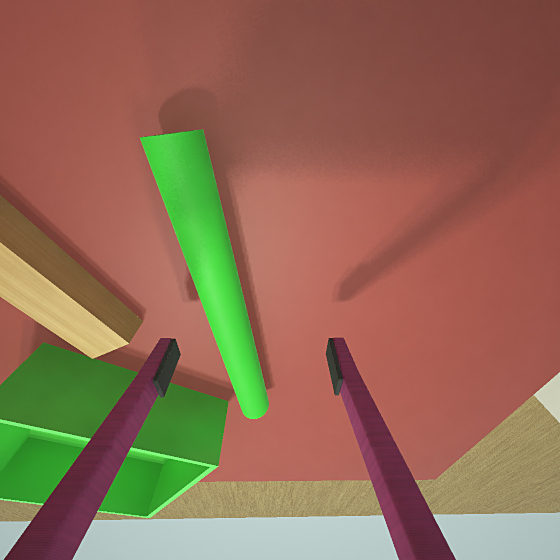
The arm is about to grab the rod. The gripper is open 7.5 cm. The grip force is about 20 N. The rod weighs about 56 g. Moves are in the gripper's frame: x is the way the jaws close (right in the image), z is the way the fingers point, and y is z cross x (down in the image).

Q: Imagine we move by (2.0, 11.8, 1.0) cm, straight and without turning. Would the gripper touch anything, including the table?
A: Yes

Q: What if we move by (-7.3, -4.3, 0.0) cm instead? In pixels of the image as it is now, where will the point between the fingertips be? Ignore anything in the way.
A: (64, 274)

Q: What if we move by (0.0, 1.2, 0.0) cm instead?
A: (254, 360)

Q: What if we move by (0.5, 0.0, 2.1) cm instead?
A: (265, 317)

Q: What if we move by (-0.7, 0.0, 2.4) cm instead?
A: (244, 313)

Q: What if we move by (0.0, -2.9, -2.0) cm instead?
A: (246, 335)

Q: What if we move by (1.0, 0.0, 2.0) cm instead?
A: (272, 318)
